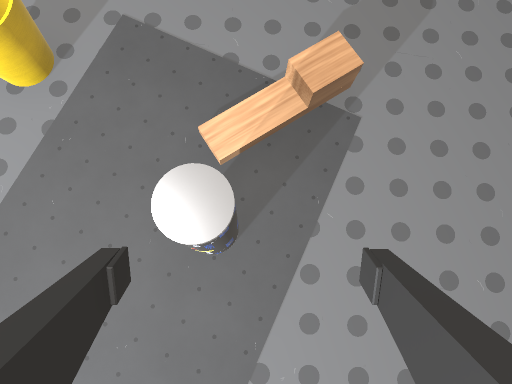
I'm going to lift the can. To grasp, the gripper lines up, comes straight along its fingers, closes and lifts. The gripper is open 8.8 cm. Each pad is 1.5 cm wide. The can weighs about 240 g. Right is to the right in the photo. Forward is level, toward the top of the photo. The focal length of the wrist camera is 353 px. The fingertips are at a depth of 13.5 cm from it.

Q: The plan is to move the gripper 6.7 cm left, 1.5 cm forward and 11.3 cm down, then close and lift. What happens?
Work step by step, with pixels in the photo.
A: Open fingertips: (86, 245) and (213, 246)
Their height above the table: 10.5 cm
Way in: a finger hits the can at (212, 242).
Answer: A finger hits the can on the way in.

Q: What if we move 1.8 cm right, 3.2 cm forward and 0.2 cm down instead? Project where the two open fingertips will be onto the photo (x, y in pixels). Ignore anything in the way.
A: (181, 182) and (395, 184)

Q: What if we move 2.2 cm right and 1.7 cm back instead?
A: (187, 311) and (422, 311)

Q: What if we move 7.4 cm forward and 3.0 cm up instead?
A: (119, 41) and (373, 46)

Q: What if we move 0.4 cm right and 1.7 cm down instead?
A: (151, 264) and (357, 265)

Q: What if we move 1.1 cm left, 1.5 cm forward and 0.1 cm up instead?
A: (103, 224) and (331, 225)

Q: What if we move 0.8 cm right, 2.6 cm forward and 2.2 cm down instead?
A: (168, 205) and (359, 207)

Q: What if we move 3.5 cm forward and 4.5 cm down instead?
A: (162, 197) and (329, 198)

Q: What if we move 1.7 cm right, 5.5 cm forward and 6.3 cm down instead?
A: (200, 171) and (348, 172)
